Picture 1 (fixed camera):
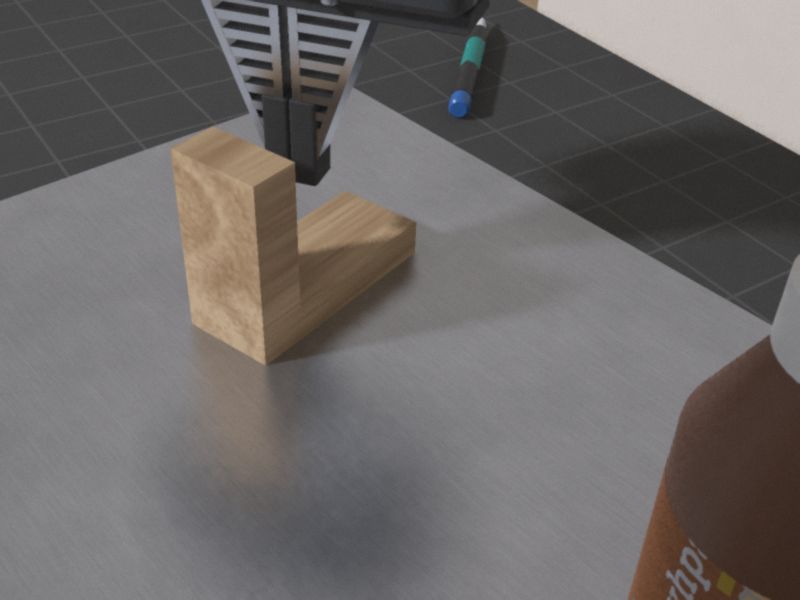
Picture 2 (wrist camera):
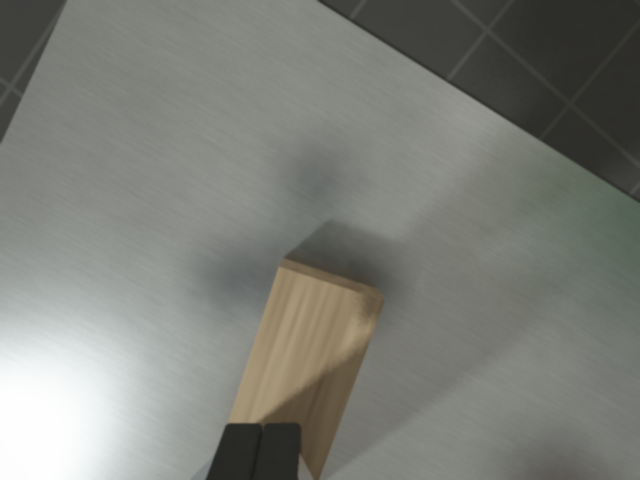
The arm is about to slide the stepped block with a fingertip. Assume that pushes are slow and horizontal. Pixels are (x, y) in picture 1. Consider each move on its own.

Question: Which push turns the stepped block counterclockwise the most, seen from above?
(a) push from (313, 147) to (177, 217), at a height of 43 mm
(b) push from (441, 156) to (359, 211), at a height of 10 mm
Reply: (a)

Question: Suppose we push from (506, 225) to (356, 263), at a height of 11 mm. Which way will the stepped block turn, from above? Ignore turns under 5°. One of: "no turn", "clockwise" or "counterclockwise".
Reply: counterclockwise

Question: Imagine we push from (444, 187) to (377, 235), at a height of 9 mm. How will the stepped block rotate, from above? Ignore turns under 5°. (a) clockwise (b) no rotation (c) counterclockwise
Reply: b
